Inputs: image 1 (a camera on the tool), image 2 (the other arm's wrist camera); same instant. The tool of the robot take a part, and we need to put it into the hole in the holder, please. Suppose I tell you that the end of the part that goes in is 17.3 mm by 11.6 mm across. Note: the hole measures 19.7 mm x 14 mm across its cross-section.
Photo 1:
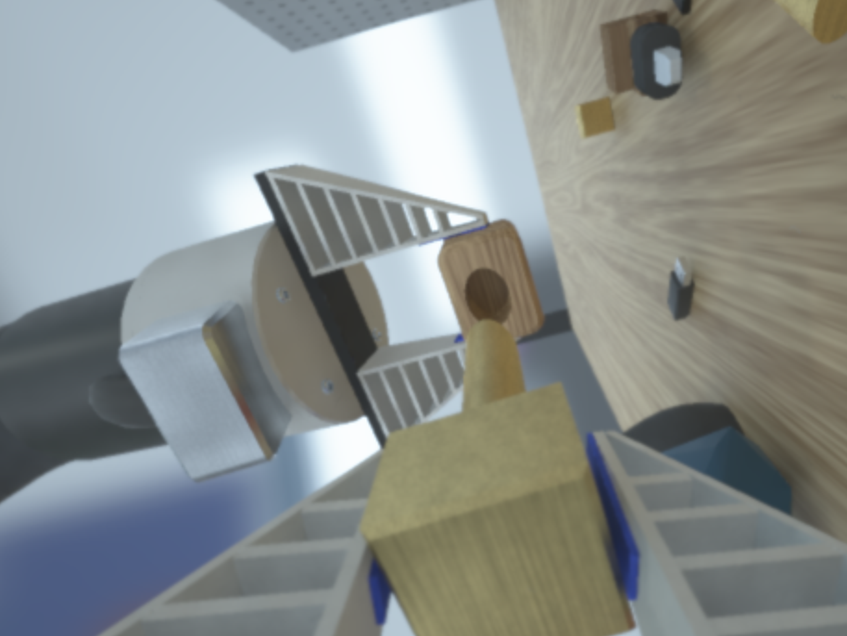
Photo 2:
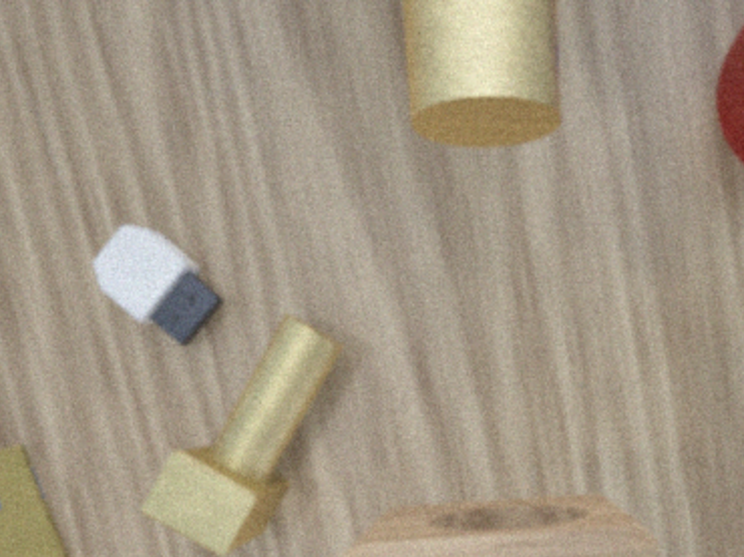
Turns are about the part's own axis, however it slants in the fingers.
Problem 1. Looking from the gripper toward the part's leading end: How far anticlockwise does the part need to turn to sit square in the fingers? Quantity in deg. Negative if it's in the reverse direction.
-14

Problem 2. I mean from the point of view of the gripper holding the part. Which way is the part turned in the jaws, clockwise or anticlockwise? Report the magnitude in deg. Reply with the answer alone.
anticlockwise, 14°

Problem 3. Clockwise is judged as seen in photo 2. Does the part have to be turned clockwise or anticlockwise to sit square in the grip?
anticlockwise
